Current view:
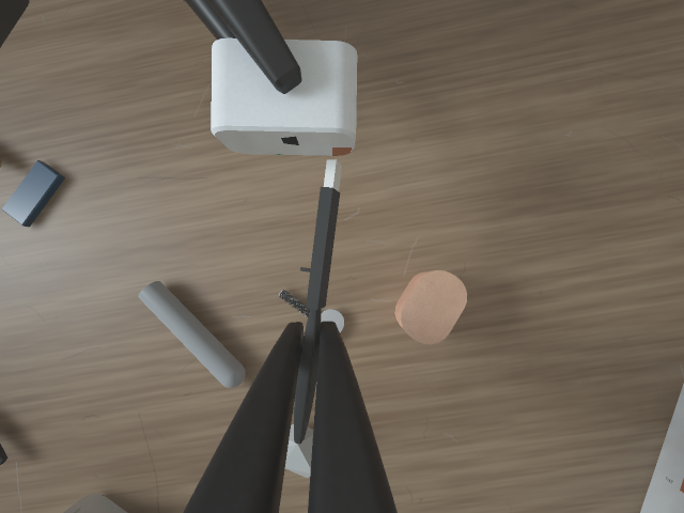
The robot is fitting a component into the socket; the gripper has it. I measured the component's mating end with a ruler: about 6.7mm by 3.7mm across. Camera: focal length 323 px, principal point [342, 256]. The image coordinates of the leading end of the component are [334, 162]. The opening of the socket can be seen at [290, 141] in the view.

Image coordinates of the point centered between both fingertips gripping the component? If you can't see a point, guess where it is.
[312, 328]
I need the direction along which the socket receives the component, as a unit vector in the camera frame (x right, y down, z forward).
[0.02, -1.00, -0.02]
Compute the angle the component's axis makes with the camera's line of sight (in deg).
75°
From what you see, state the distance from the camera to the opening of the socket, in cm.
10.0 cm
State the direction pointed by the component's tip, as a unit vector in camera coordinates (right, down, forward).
[0.13, -0.99, -0.02]
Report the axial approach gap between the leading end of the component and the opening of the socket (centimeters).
0.19 cm
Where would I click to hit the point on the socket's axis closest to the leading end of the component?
[290, 147]
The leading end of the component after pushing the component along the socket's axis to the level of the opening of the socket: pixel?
[334, 156]
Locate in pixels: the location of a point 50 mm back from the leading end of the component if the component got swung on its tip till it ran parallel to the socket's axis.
[331, 312]
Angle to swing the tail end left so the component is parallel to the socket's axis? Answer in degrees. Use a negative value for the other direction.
-6
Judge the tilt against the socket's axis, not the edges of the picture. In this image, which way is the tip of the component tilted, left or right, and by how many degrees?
Right, 6 degrees
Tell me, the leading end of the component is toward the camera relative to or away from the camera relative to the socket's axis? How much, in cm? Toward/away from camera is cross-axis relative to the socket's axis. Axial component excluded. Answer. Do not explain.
away, 1.31 cm
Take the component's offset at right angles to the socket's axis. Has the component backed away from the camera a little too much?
Yes
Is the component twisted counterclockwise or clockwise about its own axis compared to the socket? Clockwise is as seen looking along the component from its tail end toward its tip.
counterclockwise
